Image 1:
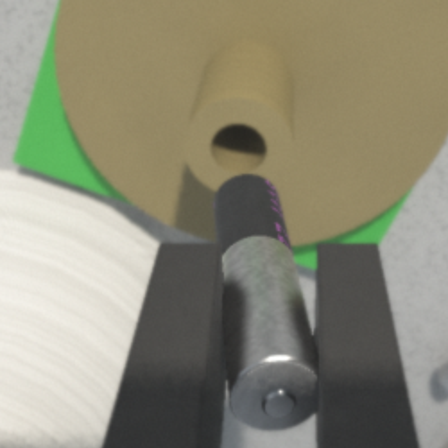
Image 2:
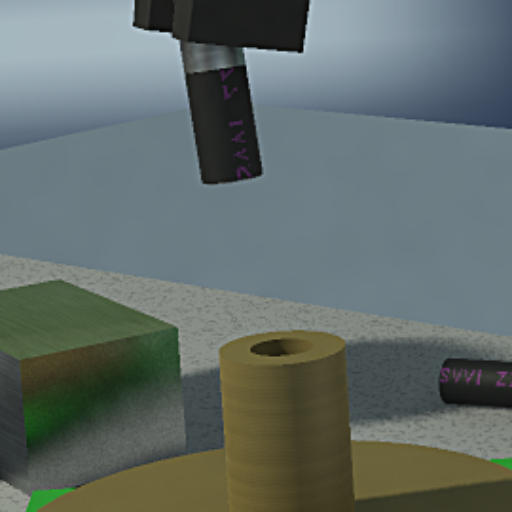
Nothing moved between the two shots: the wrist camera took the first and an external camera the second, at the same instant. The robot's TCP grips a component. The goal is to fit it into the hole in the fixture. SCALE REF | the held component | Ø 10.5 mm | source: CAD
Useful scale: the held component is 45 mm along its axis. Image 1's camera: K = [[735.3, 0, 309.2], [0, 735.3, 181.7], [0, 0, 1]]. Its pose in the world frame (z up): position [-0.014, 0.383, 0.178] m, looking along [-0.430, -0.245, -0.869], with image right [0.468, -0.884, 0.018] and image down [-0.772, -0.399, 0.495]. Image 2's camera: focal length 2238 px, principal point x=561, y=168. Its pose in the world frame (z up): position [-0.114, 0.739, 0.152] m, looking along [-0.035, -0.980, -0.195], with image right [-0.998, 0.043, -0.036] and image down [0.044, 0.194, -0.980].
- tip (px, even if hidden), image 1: x=246, y=202
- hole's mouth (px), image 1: x=238, y=148
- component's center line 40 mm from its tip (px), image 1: x=274, y=372
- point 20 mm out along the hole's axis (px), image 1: x=231, y=201
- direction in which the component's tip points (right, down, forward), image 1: [-0.15, -0.45, 0.88]
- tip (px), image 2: x=232, y=180
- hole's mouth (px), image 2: x=282, y=347
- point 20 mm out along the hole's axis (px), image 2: x=275, y=234
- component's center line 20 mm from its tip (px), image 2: x=214, y=64
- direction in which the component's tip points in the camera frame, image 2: [0.14, 0.98, 0.10]
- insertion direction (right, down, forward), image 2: [0.04, 0.98, 0.20]
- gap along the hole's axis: 30 mm
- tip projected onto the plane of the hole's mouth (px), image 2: x=244, y=348
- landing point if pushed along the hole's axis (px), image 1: x=255, y=122

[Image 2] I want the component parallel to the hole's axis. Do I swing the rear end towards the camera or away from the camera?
towards

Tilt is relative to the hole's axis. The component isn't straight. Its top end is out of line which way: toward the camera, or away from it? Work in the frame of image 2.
away

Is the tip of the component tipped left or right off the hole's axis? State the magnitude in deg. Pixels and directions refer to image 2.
right, 5°

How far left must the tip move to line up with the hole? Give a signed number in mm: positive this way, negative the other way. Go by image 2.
-7

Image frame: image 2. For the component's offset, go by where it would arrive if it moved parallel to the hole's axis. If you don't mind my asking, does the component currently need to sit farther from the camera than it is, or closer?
closer

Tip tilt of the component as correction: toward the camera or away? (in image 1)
As correction, the tip should be tilted 4° toward the camera.

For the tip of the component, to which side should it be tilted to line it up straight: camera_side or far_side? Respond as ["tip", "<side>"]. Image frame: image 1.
["tip", "camera_side"]
